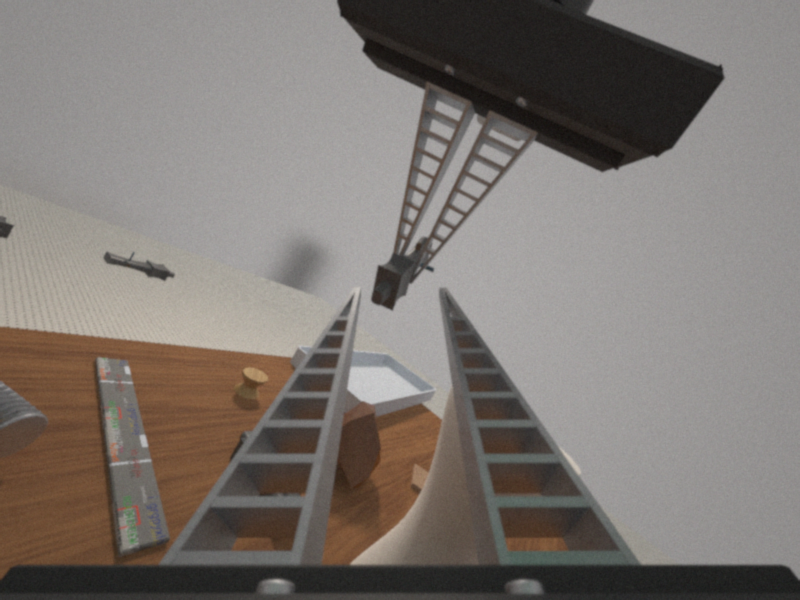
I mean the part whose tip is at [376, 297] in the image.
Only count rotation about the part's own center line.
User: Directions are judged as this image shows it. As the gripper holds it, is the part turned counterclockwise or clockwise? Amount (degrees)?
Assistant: counterclockwise, 7°
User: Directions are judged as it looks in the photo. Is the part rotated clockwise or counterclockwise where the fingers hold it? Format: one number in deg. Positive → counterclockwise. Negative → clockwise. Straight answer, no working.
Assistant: 7
